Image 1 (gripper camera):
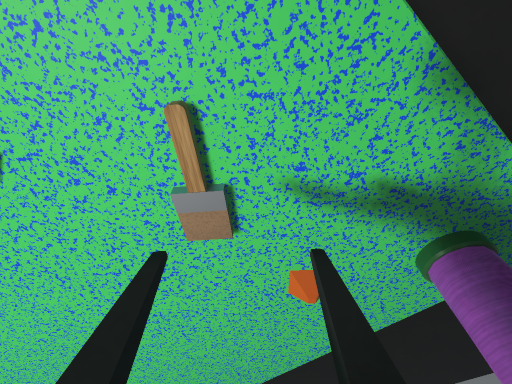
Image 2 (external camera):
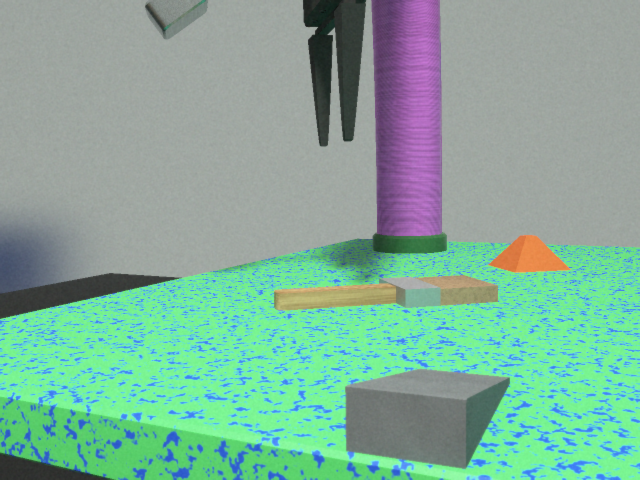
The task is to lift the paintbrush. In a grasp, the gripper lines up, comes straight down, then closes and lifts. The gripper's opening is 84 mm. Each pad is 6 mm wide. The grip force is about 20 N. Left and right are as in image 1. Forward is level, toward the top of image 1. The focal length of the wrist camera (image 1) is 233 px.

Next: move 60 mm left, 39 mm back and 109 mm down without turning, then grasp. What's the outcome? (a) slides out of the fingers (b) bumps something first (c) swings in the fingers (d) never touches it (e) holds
e

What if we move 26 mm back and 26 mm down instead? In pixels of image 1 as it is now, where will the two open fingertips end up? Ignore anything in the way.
(185, 248) and (298, 246)

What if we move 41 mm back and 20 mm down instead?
(186, 268) and (297, 266)
